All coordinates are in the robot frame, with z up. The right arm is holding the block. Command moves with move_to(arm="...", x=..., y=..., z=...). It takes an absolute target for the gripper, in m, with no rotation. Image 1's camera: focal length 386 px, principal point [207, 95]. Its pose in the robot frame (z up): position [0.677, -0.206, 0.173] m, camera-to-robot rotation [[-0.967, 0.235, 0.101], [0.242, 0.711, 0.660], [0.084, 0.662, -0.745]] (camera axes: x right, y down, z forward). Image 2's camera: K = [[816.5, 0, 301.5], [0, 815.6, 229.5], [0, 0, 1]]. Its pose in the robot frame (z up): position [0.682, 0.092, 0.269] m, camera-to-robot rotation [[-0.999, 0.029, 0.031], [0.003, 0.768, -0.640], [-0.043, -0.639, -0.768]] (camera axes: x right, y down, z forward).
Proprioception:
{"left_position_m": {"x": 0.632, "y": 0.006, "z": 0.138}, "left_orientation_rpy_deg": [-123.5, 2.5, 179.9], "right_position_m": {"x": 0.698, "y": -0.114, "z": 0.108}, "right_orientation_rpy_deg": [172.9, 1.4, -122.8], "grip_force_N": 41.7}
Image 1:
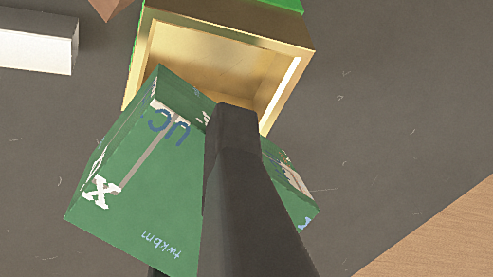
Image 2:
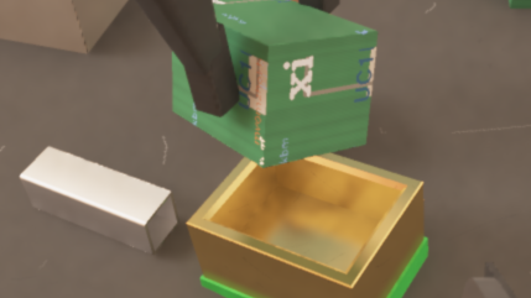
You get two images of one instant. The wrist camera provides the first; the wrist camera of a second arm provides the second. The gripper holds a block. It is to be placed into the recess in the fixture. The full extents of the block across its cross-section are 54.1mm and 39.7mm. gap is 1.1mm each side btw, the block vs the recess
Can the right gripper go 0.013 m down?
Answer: move_to(arm="right", x=0.698, y=-0.114, z=0.095)
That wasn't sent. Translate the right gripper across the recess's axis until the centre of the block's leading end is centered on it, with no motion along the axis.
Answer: move_to(arm="right", x=0.690, y=-0.114, z=0.109)
